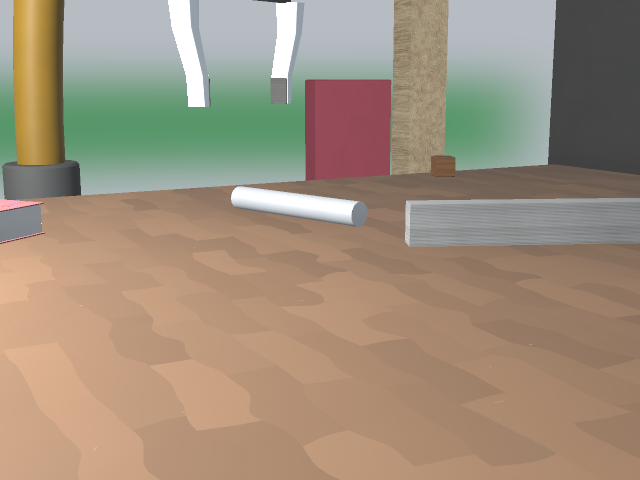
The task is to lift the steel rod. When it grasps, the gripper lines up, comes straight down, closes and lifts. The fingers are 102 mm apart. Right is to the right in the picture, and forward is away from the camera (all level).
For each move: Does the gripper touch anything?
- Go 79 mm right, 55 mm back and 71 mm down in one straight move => No
